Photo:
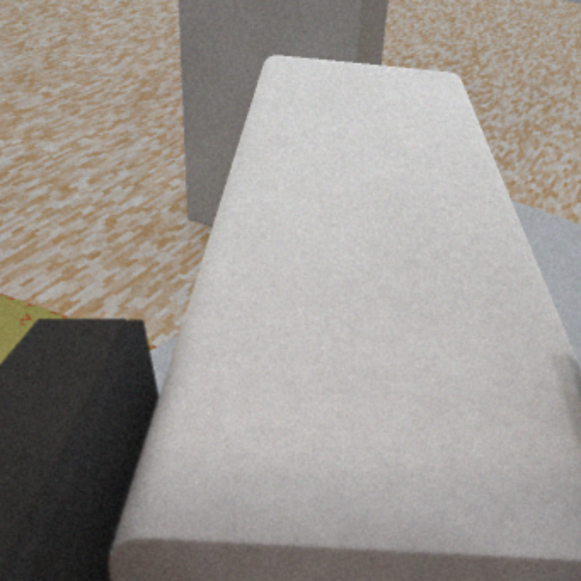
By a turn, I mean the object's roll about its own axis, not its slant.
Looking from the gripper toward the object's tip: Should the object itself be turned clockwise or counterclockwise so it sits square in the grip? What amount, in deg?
Counterclockwise, 6°
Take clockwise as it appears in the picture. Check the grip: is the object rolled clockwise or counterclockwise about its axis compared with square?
Clockwise
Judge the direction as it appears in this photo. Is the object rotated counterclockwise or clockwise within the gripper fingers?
Clockwise
